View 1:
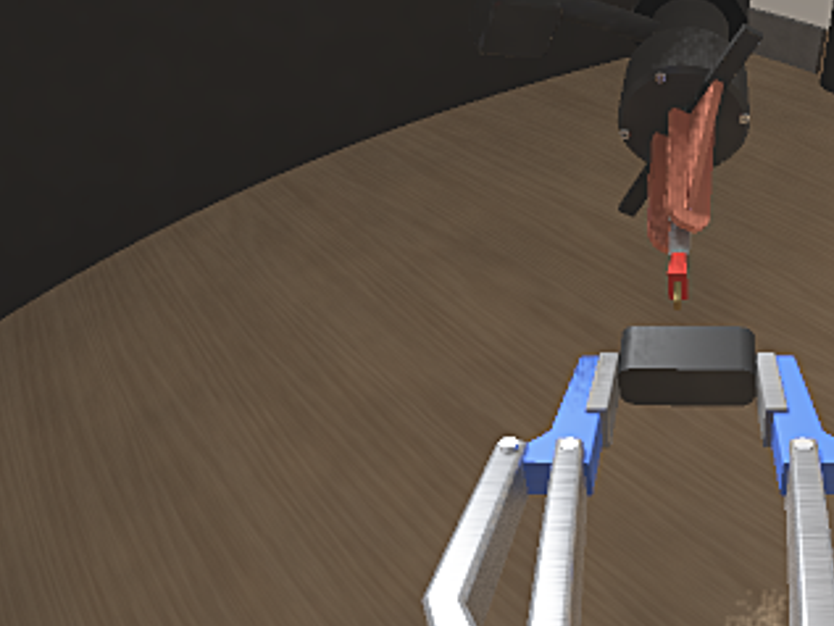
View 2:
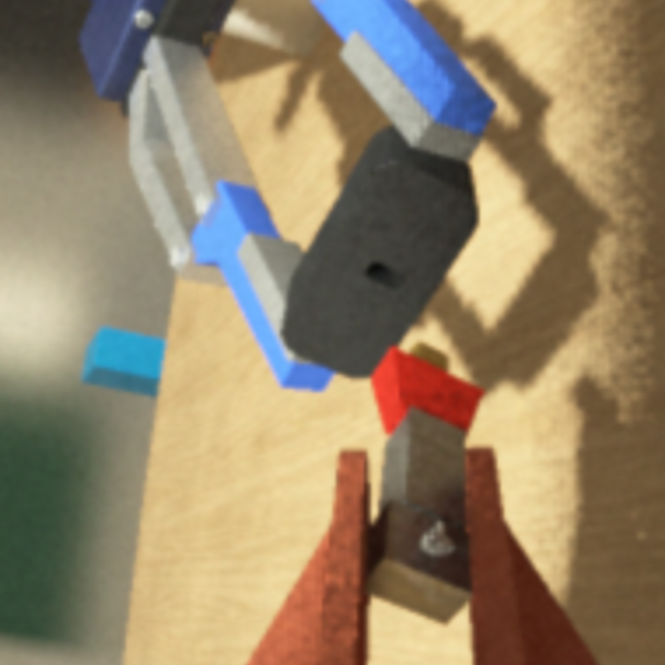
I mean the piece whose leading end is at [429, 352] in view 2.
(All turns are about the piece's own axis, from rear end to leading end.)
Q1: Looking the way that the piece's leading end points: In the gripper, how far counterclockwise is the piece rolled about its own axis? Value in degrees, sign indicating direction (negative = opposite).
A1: -30.6

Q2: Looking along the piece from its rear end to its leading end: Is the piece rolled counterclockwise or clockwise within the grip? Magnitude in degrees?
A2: 30.6 deg clockwise

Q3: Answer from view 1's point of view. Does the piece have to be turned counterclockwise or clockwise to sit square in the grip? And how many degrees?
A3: 30.6 deg clockwise

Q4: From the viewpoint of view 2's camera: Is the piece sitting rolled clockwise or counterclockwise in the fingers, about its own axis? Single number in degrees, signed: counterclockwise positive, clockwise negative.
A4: -30.6
